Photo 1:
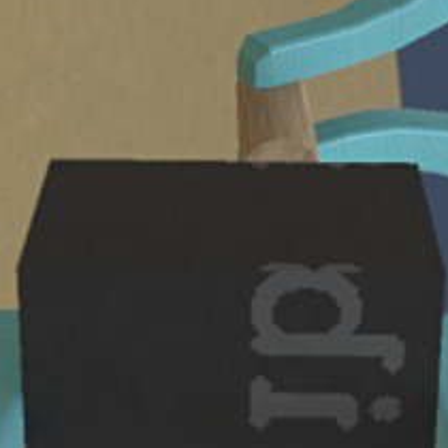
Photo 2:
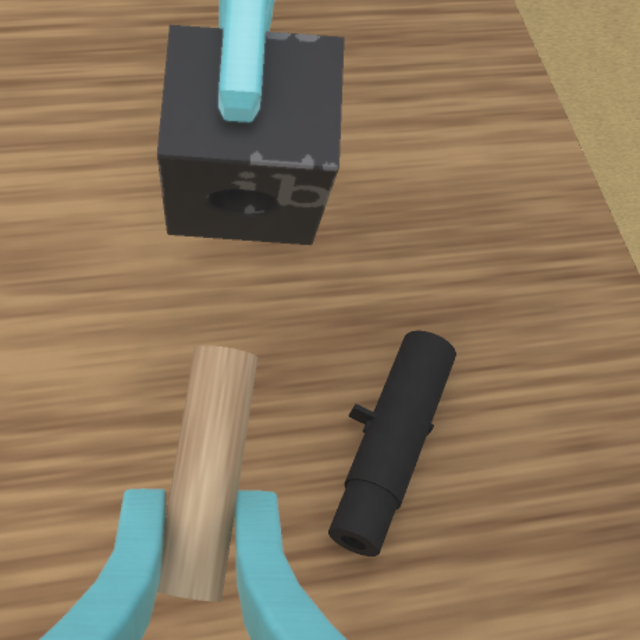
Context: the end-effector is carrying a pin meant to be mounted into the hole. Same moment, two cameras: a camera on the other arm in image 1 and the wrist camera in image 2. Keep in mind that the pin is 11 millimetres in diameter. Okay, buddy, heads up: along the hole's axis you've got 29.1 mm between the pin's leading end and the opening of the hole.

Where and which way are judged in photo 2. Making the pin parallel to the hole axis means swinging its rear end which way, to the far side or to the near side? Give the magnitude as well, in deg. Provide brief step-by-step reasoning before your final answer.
If it were straight, the pin would be seen about 79° from end-on
It's seen about 80° from end-on
Its rear end leans 80 - 79 = 1° to the far side, so its tip points to the near side
So: near side, 1°
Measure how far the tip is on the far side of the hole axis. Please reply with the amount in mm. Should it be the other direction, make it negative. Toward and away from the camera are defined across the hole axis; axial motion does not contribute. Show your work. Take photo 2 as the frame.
Photo 2: tip at (225, 353), hole at (242, 203)
Photo 1: tip at (281, 178), hole at (245, 280)
Let g be the gap along the axis, d the offset away from photo 2's camera, and s the offset to the right in photo 2
s ≈ -1.1 mm
In photo 2 it looks 25.6 mm out along the axis: 0.94 g + 0.35 d = 25.6
In photo 1 it looks 4.7 mm across the axis (right is positive): -1.0 d + 0.01 s = 4.7
Solving: g = 29.0 mm, d = -4.7 mm
So: -4.7
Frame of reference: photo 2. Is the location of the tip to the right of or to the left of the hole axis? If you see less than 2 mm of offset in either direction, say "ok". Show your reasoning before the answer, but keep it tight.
Tip at (225, 353), hole at (242, 203)
Gap along the axis ≈ 29.1 mm
Pushed straight in, it lands at (237, 193)
Its miss has a component of 6.2 px left
Scale that way ≈ 5.5 px/mm
Offset = 6.2 / 5.5 = 1.1 mm
So: ok
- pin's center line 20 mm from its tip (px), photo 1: (275, 129)
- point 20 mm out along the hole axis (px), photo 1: (246, 201)
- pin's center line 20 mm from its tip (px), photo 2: (207, 471)
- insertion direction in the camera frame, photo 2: [0.07, -0.96, 0.28]
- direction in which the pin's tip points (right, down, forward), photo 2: [0.16, -0.96, 0.25]
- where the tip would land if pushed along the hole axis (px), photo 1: (286, 290)
